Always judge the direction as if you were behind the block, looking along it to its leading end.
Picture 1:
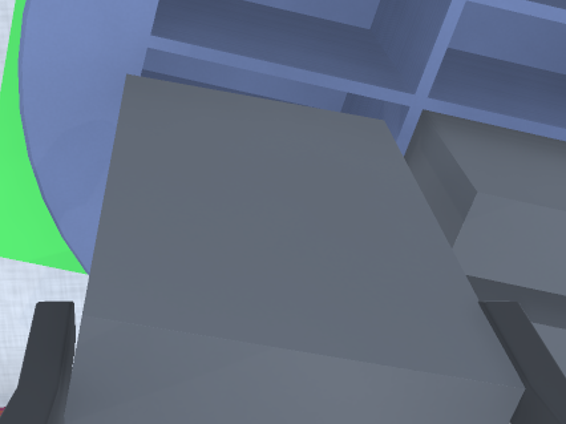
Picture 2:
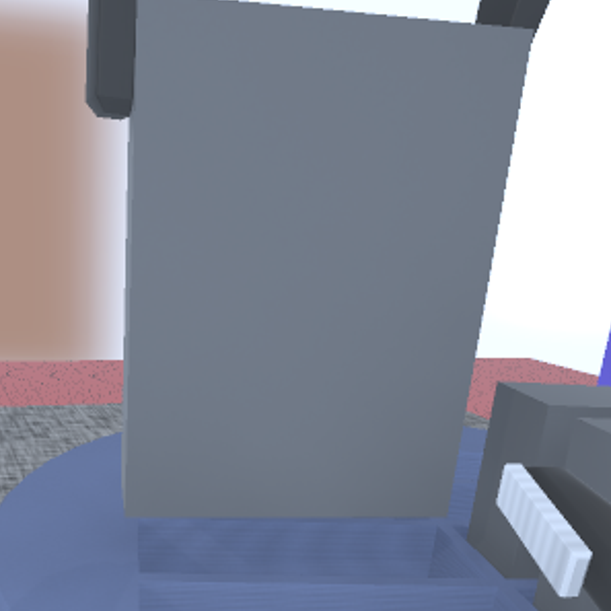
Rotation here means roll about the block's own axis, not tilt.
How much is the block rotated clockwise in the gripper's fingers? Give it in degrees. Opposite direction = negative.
10
